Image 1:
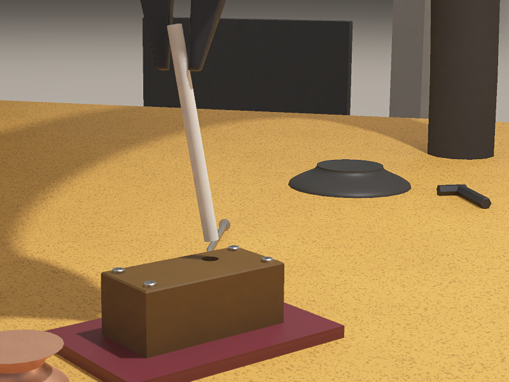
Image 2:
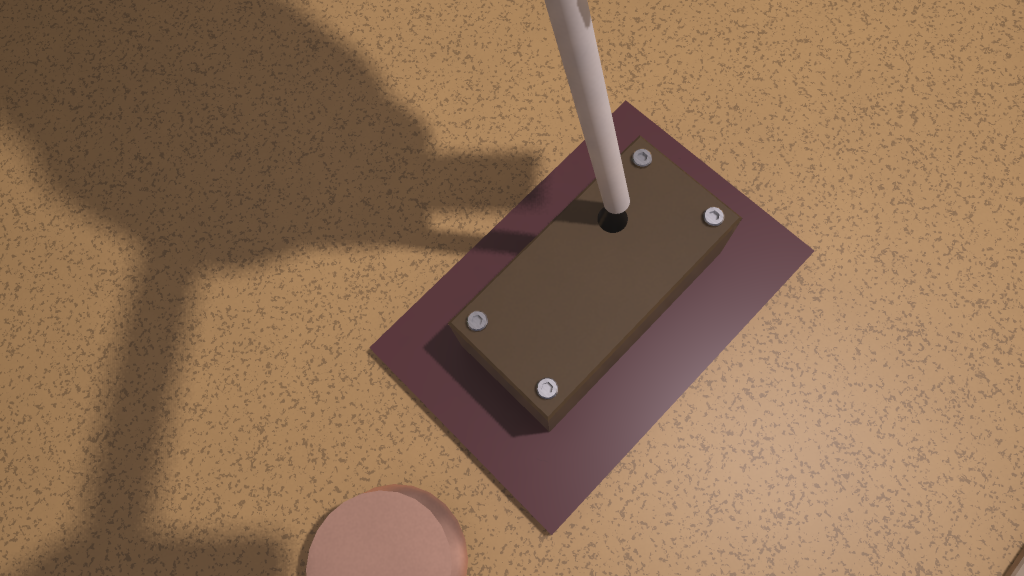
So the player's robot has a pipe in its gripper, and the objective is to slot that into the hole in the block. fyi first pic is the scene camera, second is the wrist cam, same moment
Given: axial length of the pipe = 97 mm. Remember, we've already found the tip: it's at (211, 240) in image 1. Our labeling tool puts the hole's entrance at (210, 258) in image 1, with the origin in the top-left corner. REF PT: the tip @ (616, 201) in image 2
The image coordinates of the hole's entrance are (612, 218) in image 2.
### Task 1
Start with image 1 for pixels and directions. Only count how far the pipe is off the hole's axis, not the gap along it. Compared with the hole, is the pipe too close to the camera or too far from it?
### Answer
Too far

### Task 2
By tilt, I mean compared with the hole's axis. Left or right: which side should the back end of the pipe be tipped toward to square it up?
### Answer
Right

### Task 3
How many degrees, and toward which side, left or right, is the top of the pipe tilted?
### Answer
10 degrees, left

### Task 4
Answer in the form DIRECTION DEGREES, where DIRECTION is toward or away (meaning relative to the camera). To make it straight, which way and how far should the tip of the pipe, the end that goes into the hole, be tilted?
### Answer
away 5

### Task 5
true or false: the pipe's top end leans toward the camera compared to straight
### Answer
false

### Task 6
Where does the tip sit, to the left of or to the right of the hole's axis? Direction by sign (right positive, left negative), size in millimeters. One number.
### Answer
0.7
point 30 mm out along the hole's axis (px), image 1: (210, 193)
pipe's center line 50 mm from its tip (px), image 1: (192, 130)
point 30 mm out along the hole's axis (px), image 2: (621, 167)
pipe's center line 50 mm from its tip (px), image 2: (587, 85)
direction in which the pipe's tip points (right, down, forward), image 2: [0.24, 0.33, 0.91]
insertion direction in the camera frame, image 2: [0.06, 0.29, 0.96]
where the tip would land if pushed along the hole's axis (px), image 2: (614, 214)
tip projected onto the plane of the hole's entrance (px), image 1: (211, 258)

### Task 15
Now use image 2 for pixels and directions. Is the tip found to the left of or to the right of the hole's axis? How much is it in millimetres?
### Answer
right, 0.3 mm

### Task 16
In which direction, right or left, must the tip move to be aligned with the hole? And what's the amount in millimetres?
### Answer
left, 0.3 mm

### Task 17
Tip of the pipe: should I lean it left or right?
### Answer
Left.

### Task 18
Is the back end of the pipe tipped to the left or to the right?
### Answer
left
